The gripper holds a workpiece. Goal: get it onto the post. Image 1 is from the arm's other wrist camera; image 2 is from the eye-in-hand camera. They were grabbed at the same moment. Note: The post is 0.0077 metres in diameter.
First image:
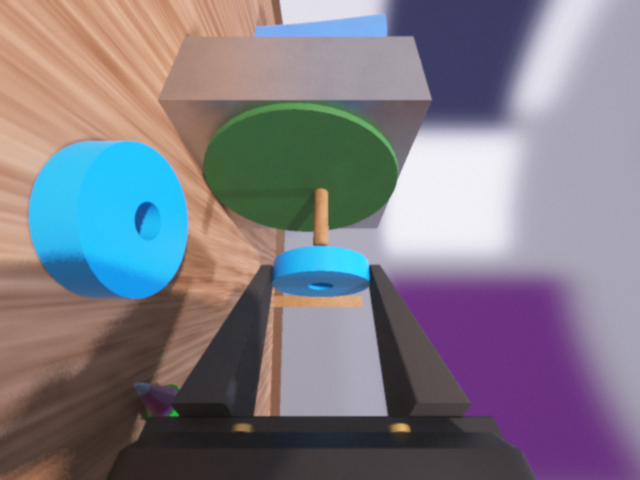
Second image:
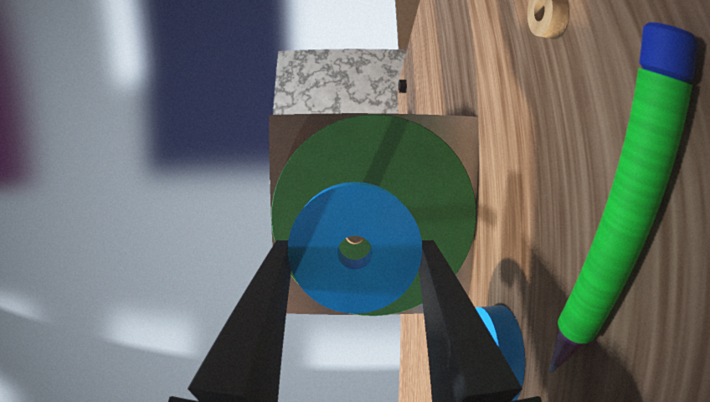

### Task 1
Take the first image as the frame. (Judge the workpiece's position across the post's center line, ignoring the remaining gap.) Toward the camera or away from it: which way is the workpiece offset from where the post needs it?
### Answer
Toward
